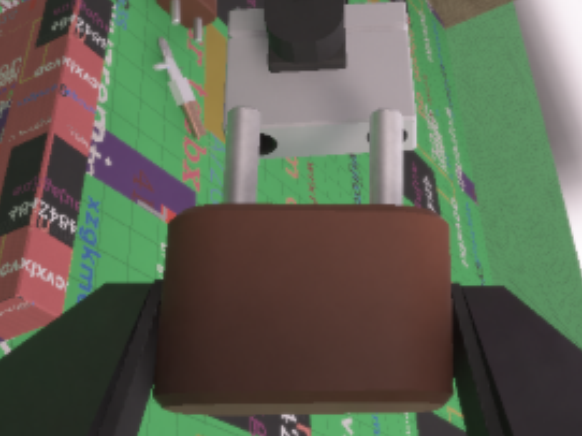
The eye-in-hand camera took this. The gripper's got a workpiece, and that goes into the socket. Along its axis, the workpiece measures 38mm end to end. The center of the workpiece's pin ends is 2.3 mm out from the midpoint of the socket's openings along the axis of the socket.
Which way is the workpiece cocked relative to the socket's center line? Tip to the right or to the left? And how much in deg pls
right, 3 degrees
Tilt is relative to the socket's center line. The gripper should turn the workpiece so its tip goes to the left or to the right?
So the tip goes to the left.
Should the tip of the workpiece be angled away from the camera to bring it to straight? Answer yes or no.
yes
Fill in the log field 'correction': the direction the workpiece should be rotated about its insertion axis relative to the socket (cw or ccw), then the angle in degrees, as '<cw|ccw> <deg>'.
ccw 3
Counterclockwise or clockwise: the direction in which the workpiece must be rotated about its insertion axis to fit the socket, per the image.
counterclockwise
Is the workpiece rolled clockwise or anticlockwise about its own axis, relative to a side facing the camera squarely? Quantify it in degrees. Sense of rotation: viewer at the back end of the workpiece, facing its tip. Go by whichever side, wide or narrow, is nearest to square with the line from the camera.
anticlockwise, 3 degrees
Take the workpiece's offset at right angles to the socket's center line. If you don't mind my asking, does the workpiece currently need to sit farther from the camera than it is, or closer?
farther
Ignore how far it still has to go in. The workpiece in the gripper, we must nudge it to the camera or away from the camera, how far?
Away from the camera, 10.5 mm.
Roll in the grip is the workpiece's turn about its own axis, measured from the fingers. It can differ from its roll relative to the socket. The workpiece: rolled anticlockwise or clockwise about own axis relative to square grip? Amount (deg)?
anticlockwise, 3 degrees
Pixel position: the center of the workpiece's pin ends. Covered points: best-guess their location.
(315, 111)
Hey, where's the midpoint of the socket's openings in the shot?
(322, 140)
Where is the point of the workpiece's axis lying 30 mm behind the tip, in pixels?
(308, 337)
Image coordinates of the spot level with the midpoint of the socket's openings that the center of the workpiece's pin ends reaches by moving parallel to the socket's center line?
(315, 97)
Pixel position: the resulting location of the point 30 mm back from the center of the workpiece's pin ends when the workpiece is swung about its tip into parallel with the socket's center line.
(319, 319)
